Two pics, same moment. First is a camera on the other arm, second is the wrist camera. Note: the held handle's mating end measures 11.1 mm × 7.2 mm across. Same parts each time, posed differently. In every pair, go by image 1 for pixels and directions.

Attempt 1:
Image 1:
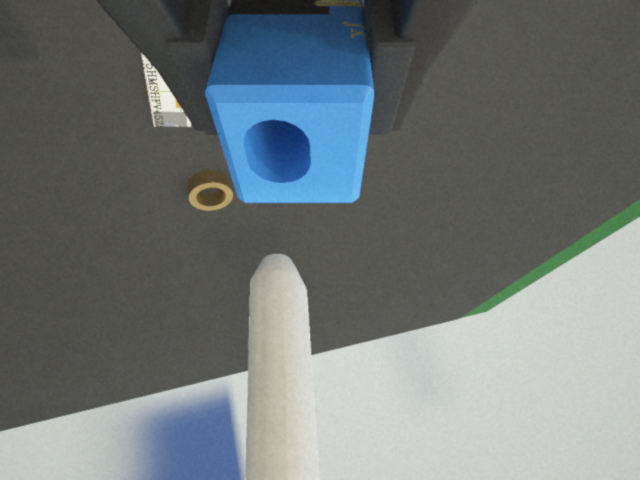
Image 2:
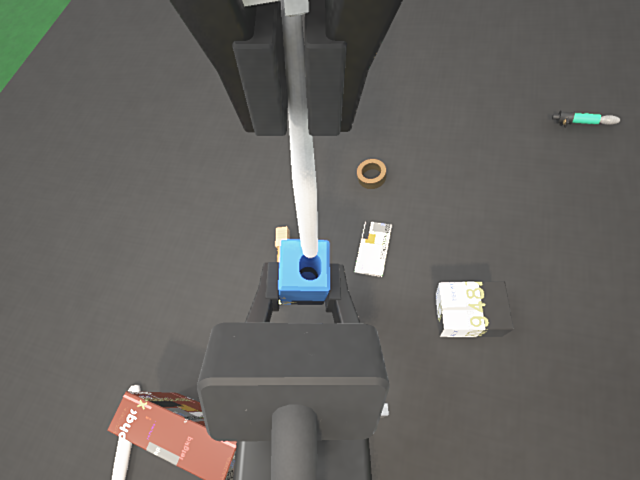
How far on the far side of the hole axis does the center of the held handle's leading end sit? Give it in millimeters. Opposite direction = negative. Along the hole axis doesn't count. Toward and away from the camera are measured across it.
0.1

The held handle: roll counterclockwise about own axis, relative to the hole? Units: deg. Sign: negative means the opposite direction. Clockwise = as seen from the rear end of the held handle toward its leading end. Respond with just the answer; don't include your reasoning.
14

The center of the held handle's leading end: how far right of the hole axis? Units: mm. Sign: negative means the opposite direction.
1.6

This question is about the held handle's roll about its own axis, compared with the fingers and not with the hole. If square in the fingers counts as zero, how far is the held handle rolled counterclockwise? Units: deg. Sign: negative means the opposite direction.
14

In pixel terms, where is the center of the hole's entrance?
(278,154)

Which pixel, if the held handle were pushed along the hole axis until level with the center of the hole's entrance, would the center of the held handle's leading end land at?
(286,155)

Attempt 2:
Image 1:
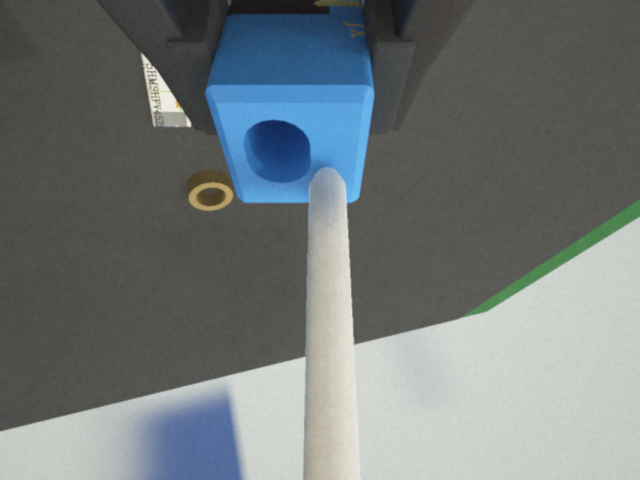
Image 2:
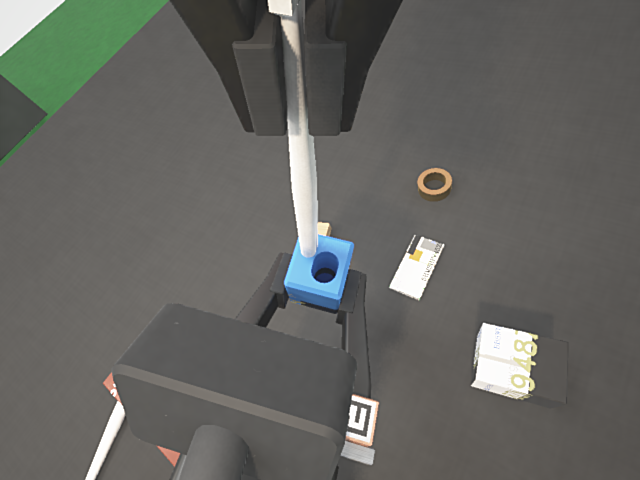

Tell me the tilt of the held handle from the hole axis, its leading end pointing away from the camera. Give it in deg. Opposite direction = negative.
0

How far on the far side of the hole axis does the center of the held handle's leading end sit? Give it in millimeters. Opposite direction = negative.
6.0

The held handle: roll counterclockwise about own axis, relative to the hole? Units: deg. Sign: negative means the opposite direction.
1

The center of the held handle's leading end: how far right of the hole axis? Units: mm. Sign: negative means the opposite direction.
10.0

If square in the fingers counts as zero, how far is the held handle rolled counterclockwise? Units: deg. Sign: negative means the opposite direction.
-15

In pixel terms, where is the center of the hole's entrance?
(278,154)

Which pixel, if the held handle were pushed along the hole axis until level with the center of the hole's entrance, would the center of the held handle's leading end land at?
(327,177)

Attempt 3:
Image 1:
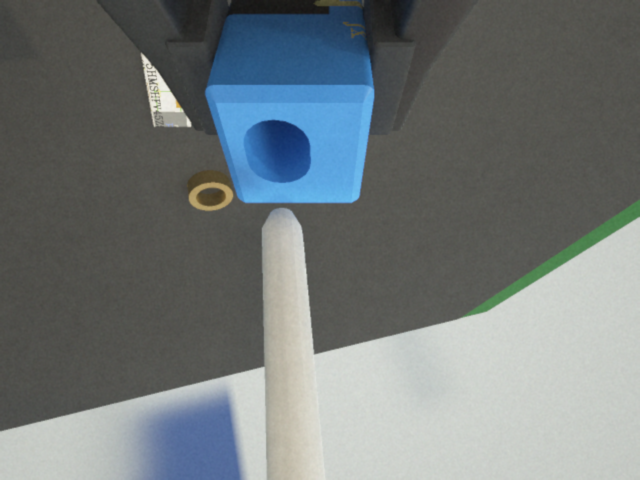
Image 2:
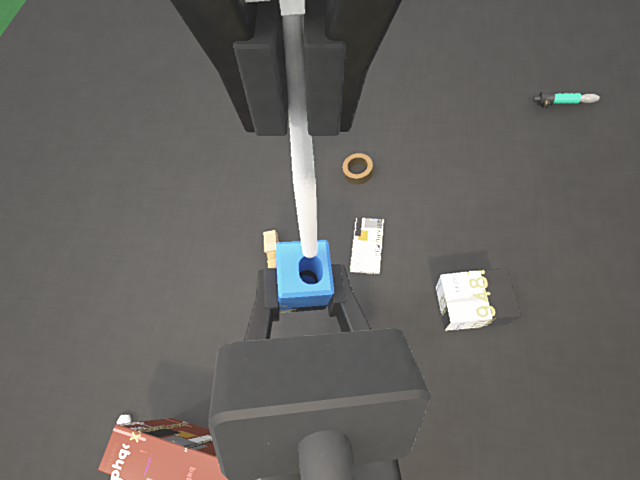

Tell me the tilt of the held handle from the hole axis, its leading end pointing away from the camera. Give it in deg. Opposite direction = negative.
1

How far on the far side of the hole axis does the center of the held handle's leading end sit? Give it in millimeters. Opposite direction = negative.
6.3

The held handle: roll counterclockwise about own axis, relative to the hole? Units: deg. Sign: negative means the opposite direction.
2

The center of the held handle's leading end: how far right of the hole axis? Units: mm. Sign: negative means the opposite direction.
1.7

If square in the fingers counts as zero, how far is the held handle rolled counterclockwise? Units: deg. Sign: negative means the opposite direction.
7

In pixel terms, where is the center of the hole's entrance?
(278,154)

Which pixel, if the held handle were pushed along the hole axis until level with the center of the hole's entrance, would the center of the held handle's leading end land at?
(285,177)

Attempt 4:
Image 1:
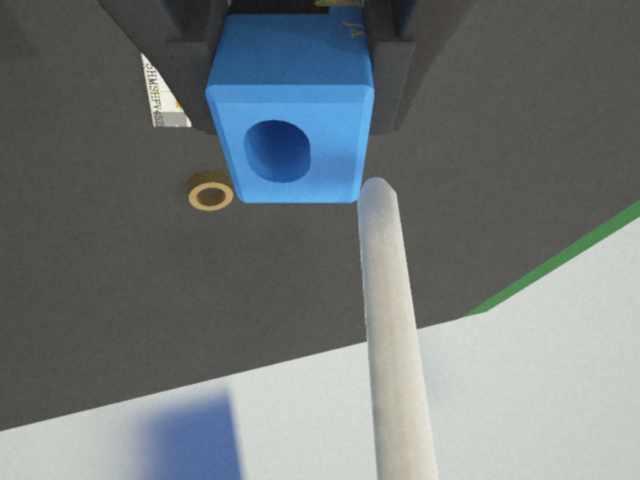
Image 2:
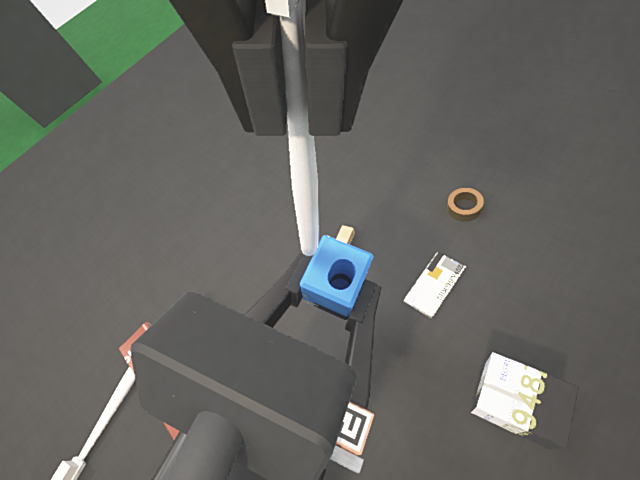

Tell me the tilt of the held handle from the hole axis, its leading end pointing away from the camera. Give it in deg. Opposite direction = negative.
0

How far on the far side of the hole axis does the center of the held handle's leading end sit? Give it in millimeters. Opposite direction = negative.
5.1

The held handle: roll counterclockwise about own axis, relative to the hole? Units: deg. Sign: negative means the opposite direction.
6

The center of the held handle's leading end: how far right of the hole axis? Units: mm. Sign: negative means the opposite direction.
18.8

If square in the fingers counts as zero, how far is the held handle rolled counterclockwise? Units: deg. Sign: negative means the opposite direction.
-18

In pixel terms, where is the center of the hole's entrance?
(278,154)

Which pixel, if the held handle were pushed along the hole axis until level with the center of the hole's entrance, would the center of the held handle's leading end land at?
(372,171)
